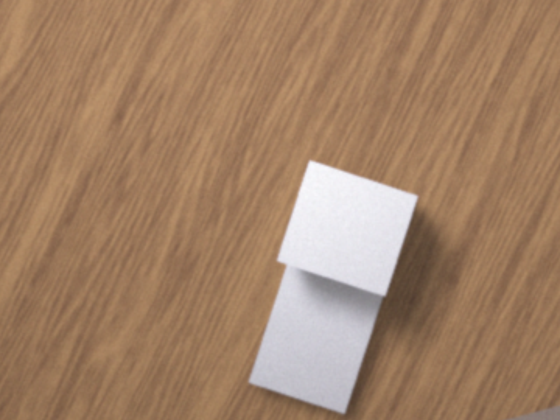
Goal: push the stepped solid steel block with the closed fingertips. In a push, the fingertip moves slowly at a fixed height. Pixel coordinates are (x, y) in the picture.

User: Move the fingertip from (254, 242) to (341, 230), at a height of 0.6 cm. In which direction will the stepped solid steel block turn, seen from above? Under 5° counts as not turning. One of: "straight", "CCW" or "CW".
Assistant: CW
